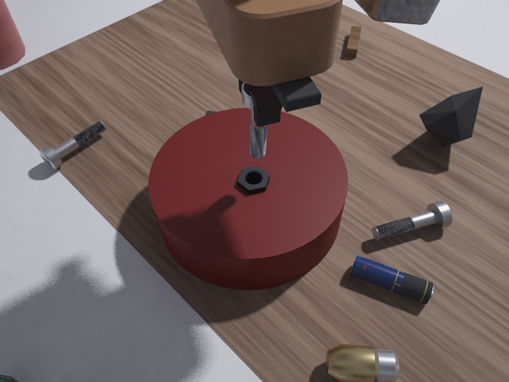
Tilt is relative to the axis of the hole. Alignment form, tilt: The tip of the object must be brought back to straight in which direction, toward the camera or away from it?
The tip must be brought back 5° toward the camera.
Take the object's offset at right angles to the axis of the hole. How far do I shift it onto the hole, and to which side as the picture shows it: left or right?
3.0 mm to the left
